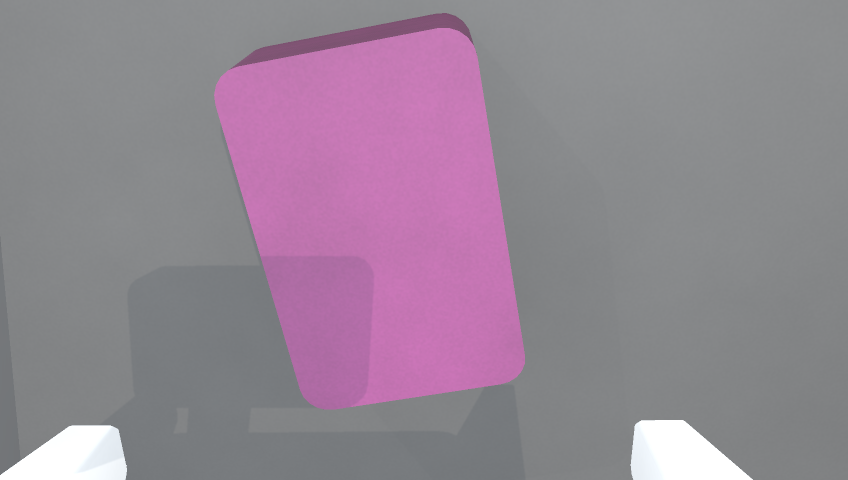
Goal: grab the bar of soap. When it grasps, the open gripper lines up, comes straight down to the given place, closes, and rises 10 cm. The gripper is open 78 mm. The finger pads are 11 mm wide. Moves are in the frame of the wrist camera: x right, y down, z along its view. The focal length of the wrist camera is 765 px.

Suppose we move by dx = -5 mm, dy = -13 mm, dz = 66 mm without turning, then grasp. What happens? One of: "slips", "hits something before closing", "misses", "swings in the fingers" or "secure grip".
secure grip

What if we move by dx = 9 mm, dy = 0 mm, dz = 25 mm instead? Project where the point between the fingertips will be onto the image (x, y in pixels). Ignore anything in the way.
(433, 411)
